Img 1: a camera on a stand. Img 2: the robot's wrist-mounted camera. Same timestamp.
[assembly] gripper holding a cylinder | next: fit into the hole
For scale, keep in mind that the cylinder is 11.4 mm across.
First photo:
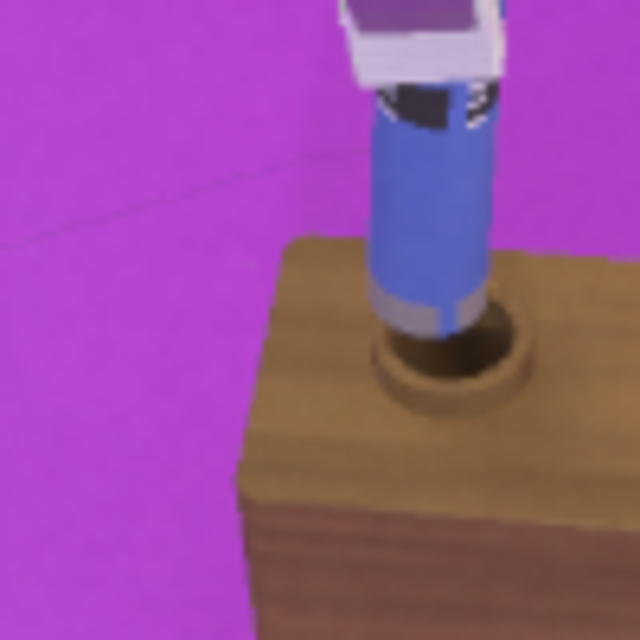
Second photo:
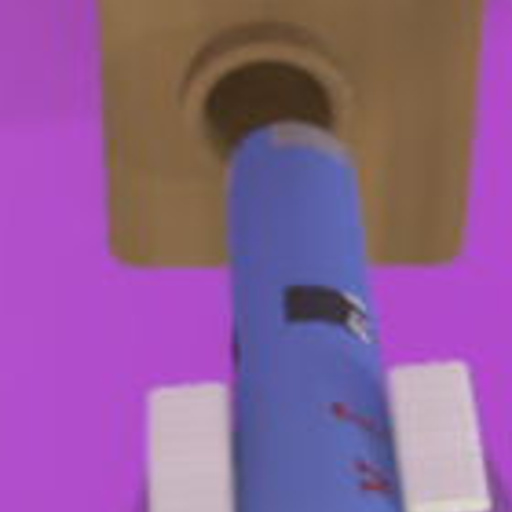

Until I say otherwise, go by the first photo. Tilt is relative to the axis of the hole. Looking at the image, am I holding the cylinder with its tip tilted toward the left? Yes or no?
Yes
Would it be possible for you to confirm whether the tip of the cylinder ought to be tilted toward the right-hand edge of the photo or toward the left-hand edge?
It ought to be tilted toward the right-hand edge.
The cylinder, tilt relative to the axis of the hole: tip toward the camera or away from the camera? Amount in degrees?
away, 1°
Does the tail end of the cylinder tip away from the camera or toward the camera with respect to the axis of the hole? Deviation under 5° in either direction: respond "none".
none
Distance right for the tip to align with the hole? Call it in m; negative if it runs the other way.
0.0022
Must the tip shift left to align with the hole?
no
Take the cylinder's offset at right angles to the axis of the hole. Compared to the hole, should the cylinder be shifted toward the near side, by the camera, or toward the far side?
Toward the far side, 1.3 mm.
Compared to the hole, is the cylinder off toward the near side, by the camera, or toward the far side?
Toward the near side, 1.3 mm.
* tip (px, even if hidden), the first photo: (426, 302)
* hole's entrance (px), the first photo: (452, 329)
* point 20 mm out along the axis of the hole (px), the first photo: (440, 188)
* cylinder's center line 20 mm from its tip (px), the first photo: (433, 159)
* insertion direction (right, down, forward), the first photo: [-0.06, 0.60, 0.80]
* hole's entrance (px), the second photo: (267, 122)
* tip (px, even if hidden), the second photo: (289, 174)
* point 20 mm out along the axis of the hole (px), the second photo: (275, 245)
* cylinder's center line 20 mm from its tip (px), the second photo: (298, 284)
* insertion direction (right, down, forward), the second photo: [-0.06, -0.65, 0.75]
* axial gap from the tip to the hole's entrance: 0.0057 m
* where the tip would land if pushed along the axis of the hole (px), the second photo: (286, 141)
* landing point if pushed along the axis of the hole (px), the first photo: (430, 341)
